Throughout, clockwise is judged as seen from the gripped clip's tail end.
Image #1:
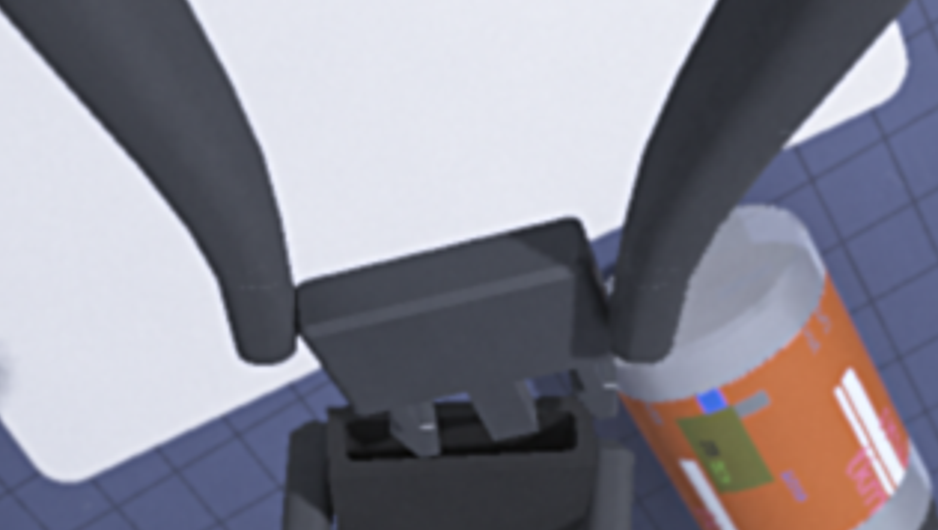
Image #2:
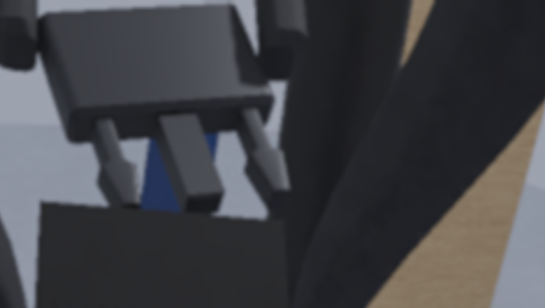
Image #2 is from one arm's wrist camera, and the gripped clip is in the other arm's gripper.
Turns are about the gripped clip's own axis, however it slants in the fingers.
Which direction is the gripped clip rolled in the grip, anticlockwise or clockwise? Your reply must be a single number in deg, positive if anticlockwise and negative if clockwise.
6
